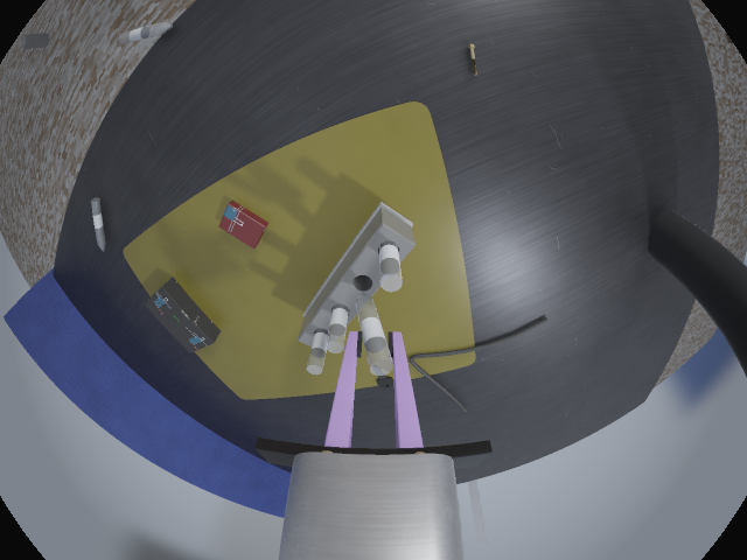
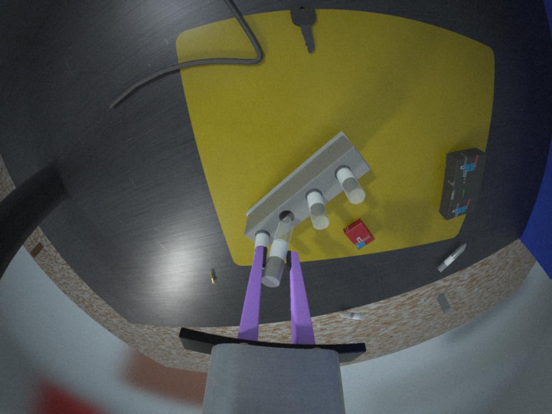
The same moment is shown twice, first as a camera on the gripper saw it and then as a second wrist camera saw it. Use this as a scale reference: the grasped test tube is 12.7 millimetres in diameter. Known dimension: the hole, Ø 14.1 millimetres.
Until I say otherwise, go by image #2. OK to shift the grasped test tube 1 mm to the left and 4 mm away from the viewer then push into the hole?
Not yet. Swing the grasped test tube's back end 11° to the right, pivoting on its tip. Then make that move, and slide it straight in.

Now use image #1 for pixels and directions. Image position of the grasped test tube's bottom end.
[362, 294]

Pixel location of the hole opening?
[362, 283]

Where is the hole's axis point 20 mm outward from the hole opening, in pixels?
[361, 300]

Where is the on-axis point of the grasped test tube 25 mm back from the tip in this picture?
[367, 315]

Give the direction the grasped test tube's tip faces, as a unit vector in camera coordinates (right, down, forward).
[-0.17, -0.49, 0.85]

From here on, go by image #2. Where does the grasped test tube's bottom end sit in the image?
[288, 217]

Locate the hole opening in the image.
[286, 216]

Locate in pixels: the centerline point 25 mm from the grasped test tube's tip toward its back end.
[283, 236]

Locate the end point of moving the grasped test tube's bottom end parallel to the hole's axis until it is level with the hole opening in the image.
[287, 213]

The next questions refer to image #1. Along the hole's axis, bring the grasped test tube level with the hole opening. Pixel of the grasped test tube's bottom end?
[362, 288]

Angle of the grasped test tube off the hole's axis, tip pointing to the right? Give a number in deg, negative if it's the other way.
-10

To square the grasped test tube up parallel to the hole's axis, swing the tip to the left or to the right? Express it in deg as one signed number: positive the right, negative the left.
10
